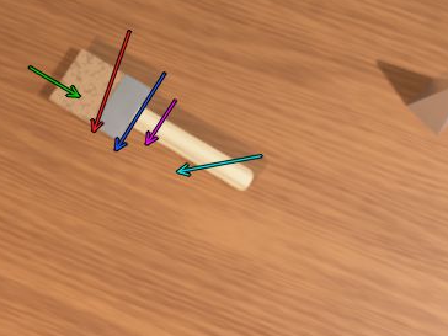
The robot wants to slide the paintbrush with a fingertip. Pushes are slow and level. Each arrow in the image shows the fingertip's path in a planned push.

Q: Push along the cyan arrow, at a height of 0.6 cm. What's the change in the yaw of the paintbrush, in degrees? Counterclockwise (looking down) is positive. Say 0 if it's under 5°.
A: -24
